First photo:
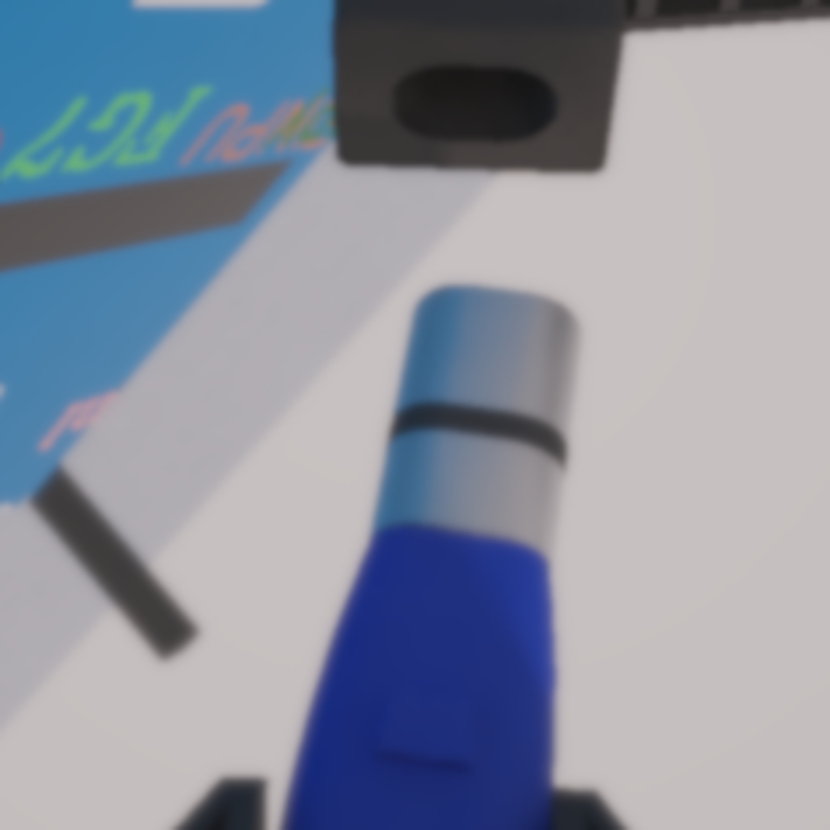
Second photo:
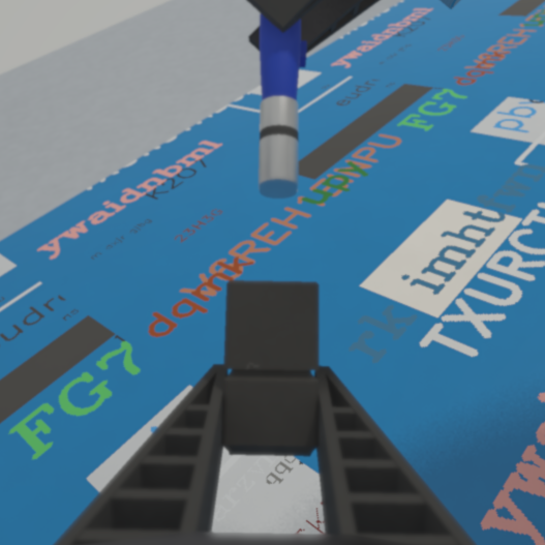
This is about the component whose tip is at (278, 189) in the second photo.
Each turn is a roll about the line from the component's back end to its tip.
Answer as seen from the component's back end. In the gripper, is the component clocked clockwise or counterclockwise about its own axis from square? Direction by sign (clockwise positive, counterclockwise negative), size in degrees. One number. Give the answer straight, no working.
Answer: 0
